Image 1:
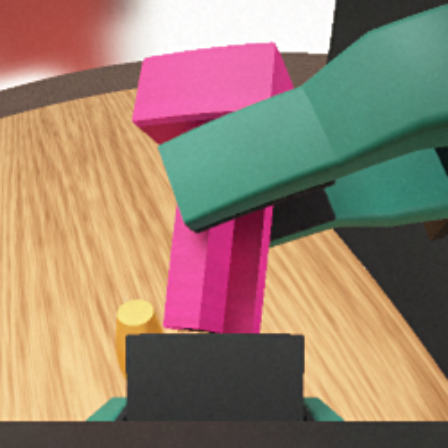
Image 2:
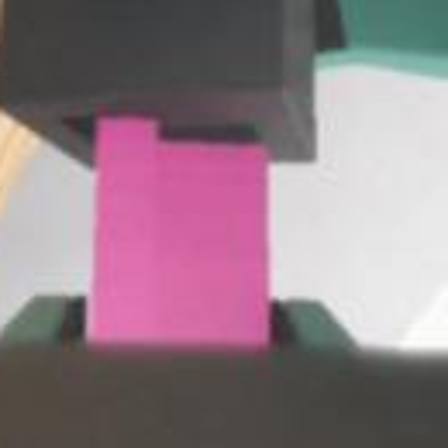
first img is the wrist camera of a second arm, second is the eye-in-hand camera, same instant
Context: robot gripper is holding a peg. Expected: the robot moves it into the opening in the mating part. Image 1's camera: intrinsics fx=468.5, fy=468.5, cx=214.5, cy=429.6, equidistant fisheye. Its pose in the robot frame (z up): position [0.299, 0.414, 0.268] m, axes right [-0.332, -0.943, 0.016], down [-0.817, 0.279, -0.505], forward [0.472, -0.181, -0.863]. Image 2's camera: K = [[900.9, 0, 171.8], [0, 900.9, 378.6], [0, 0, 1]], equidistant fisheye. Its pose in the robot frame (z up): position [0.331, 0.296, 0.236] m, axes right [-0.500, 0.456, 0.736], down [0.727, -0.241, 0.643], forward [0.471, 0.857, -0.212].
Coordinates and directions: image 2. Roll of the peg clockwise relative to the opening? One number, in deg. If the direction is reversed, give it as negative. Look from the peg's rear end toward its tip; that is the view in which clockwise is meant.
20
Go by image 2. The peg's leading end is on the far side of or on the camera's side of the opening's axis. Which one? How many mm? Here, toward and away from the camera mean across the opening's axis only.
3 mm to the far side
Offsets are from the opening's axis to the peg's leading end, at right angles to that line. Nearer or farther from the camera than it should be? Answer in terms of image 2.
farther
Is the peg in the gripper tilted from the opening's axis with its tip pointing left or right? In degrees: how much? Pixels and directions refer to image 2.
0°
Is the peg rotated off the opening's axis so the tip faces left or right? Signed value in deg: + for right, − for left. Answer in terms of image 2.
0
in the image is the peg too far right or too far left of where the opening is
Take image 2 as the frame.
too far right
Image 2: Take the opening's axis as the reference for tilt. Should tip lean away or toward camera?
toward
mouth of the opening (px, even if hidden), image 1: [215, 337]
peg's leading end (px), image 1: [200, 330]
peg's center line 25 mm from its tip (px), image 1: [212, 214]
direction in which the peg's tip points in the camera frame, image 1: [-0.10, 0.98, 0.18]
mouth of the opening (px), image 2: [170, 136]
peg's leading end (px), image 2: [181, 153]
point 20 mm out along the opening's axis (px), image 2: [167, 304]
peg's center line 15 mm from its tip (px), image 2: [179, 273]
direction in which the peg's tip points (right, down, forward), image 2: [0.02, -0.99, 0.11]
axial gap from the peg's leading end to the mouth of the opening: 1 mm
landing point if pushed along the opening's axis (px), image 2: [181, 143]
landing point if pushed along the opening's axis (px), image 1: [200, 337]
